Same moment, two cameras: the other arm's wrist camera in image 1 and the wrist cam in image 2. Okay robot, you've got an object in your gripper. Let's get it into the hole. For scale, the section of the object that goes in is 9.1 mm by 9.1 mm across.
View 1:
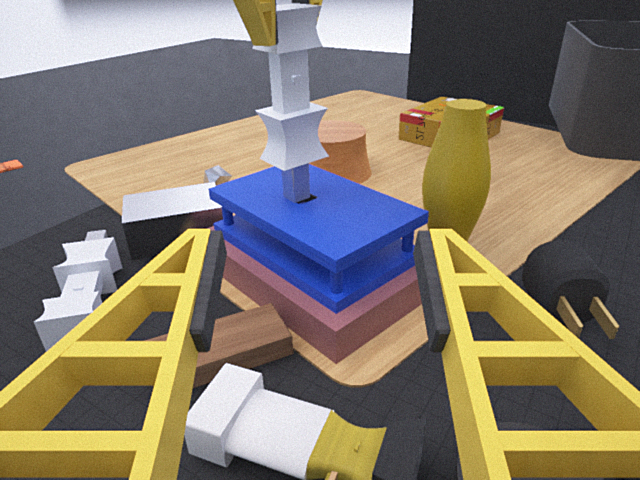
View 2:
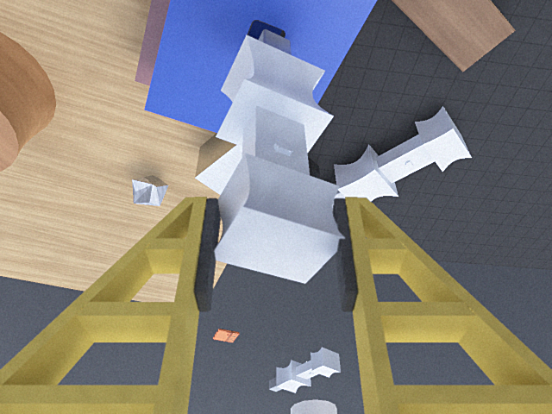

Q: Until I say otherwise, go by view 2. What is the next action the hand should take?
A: Twist the object 3.7° anticlockwise, as seen from its tail end. Move the object 2.2 mm to the left and 1.5 mm toward the viewer. Then guide it straight in.

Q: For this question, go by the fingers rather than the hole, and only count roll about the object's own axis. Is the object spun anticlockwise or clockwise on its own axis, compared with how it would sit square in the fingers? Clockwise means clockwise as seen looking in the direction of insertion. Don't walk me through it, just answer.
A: clockwise

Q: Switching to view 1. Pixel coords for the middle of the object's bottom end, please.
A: (296, 196)

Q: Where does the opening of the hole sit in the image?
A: (302, 197)

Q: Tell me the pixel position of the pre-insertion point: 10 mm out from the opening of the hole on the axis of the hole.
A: (301, 176)

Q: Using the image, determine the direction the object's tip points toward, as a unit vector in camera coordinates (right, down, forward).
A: [0.03, 0.85, 0.52]

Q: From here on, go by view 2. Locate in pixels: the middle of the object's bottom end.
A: (271, 47)

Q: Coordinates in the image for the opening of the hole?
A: (263, 40)

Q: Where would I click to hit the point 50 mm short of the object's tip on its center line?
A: (274, 155)

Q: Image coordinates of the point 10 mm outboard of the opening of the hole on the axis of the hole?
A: (263, 57)

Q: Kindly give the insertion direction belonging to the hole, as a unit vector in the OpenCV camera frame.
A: [-0.01, -0.74, 0.68]

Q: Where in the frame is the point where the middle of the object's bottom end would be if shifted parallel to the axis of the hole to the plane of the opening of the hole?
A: (271, 45)

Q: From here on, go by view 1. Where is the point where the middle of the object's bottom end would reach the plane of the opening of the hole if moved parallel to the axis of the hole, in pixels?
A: (296, 198)
